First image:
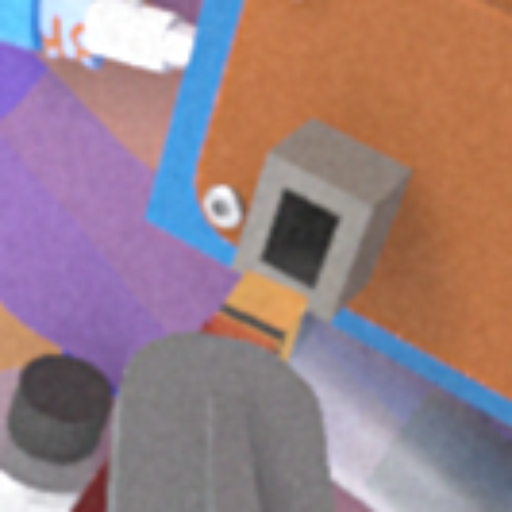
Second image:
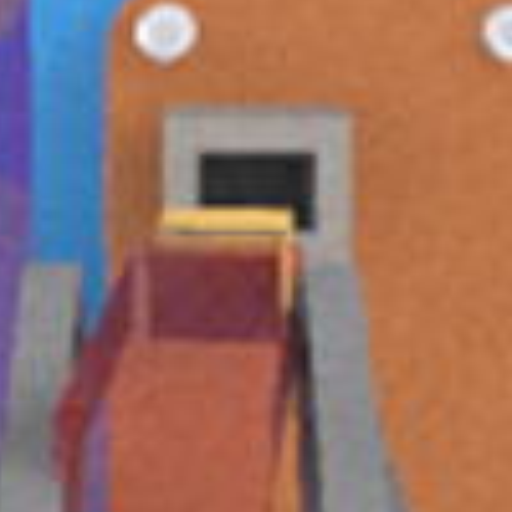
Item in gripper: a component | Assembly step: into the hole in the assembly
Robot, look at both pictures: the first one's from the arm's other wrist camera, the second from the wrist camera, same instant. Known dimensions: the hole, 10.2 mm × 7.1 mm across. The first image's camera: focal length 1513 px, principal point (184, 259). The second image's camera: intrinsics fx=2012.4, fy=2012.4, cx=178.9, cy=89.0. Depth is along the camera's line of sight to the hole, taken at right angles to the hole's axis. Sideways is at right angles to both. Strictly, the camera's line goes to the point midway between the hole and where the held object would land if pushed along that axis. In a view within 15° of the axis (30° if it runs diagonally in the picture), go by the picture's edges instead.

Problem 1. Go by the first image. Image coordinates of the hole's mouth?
(299, 239)
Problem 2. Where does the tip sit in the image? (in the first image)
(269, 316)
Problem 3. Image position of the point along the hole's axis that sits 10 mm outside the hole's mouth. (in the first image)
(255, 278)
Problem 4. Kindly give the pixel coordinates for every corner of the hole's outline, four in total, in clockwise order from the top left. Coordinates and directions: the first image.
(284, 185), (341, 216), (314, 290), (259, 260)
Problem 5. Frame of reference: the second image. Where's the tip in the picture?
(229, 249)
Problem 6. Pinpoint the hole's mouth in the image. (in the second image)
(257, 192)
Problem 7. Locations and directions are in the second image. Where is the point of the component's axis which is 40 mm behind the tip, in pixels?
(169, 439)
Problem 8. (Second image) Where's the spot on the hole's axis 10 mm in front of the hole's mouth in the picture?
(262, 211)
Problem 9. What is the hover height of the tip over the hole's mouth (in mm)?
11 mm
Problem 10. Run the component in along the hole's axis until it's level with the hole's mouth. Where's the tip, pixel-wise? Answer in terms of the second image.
(226, 227)
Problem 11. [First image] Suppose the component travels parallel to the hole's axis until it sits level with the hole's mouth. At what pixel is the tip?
(315, 271)
